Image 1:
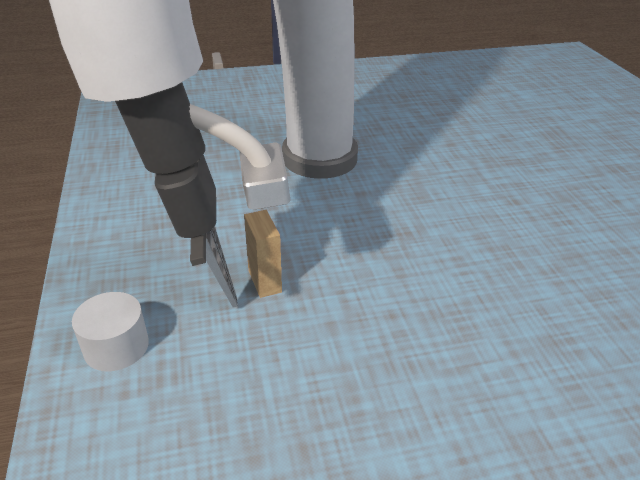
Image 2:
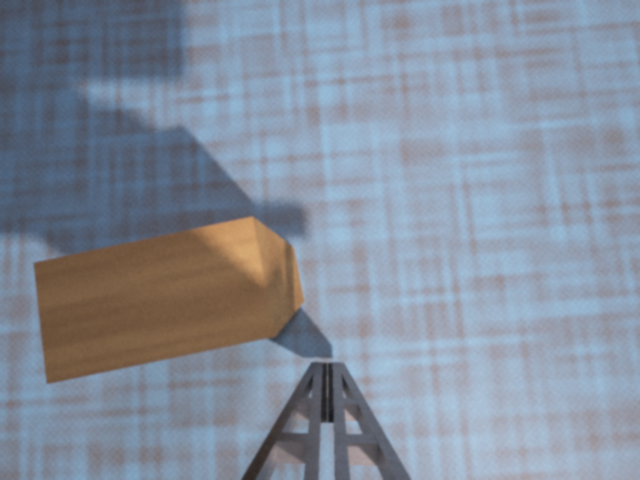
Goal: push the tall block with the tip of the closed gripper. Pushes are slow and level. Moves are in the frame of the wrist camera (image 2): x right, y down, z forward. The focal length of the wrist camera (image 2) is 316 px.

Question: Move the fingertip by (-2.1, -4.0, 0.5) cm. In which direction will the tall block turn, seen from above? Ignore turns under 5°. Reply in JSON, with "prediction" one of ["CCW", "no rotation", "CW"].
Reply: {"prediction": "CCW"}

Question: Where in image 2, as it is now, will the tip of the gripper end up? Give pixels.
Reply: (268, 250)

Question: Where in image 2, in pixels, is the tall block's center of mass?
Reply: (218, 288)

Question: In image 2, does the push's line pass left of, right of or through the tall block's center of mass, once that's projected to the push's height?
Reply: Right of it

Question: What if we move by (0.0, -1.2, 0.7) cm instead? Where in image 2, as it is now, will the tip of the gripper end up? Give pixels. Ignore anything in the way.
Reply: (327, 327)
